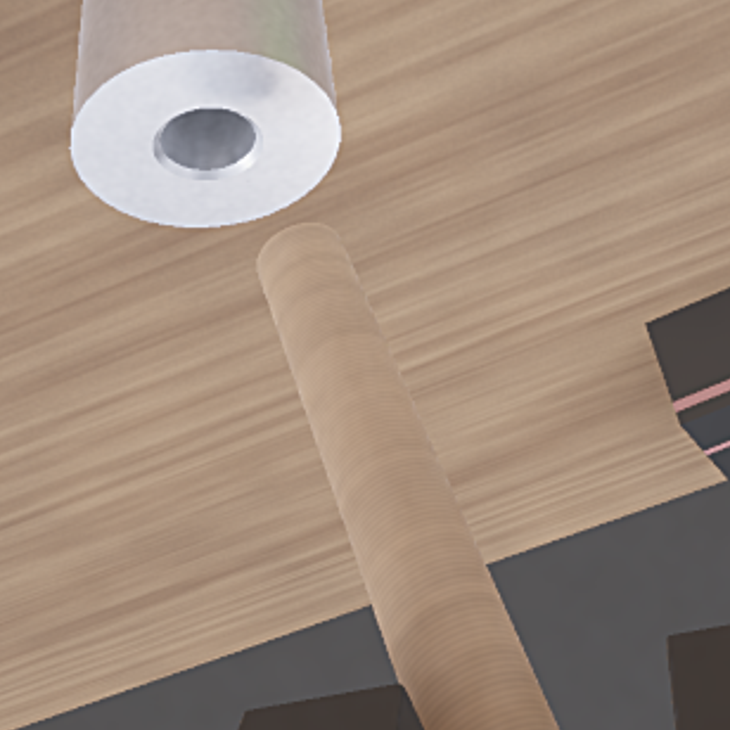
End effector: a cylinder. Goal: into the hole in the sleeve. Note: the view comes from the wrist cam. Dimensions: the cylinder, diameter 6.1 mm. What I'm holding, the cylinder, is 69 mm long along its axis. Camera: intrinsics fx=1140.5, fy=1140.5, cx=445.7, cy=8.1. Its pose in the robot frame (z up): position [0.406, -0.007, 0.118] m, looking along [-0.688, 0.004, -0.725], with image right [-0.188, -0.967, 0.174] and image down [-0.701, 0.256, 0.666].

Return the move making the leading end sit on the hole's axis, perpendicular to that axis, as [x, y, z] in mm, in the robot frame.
[3.6, 5.1, 0.0]
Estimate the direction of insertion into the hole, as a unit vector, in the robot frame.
[0.00, 0.00, -1.00]
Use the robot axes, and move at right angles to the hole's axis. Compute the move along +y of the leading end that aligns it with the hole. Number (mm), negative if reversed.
+5
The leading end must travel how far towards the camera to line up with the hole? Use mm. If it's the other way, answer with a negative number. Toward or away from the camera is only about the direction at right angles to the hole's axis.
+2
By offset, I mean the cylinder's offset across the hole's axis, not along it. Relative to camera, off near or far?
Far
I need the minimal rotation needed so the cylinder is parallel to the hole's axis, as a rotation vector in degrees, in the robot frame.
[-13, -8, 0]
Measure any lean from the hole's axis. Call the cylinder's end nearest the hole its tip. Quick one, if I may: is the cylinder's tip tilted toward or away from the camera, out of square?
Away
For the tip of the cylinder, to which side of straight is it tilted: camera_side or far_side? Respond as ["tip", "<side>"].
["tip", "far_side"]
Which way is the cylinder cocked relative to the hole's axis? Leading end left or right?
Left
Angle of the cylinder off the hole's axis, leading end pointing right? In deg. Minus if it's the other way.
-11
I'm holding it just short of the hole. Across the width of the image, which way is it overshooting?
To the right.
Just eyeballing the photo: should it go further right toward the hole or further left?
It should go further left.
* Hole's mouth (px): [208, 145]
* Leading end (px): [300, 257]
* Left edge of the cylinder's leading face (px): [256, 267]
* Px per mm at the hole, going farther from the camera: 9.2
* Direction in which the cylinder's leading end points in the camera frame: [-0.36, -0.49, 0.79]
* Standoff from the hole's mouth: 9 mm
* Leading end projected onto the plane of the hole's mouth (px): [290, 157]
